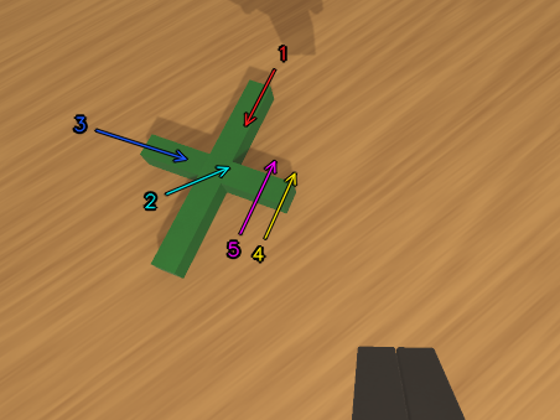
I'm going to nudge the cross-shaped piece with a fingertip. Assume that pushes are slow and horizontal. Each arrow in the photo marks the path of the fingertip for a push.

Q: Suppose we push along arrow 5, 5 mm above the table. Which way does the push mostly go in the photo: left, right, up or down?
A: up

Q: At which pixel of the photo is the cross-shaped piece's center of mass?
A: (218, 173)

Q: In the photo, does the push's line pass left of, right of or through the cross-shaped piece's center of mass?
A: Right of it

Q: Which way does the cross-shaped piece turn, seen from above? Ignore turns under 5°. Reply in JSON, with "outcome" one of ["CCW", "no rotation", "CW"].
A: {"outcome": "CCW"}
